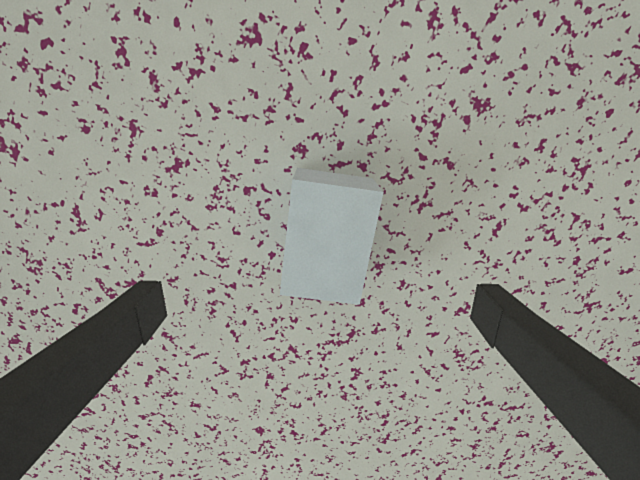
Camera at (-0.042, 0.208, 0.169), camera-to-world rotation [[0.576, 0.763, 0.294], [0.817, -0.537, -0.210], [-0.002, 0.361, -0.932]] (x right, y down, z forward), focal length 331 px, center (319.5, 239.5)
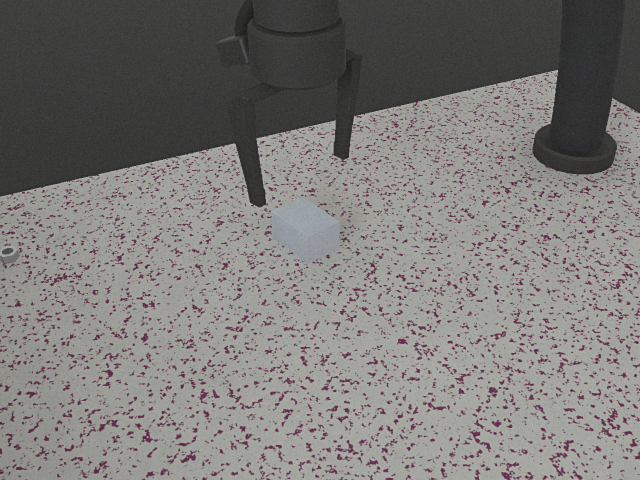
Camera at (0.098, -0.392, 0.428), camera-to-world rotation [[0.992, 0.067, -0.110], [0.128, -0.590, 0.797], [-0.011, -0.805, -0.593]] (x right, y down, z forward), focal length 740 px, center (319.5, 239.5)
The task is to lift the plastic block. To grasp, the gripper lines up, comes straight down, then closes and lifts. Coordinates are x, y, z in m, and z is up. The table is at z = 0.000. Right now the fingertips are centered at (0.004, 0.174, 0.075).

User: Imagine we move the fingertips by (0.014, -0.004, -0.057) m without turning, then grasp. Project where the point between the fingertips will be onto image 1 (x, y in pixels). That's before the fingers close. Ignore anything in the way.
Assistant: (329, 264)

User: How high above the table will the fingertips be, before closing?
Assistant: 0.018 m

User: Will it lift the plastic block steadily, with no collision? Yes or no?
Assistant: Yes

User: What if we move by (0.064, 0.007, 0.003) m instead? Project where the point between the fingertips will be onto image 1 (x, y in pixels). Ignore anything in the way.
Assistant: (434, 417)

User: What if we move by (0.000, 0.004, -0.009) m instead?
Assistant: (328, 280)

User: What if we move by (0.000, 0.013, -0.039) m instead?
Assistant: (345, 236)

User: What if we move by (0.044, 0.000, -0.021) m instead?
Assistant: (379, 346)

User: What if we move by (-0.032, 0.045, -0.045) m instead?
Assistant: (365, 127)

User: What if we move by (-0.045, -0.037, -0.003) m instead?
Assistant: (143, 252)
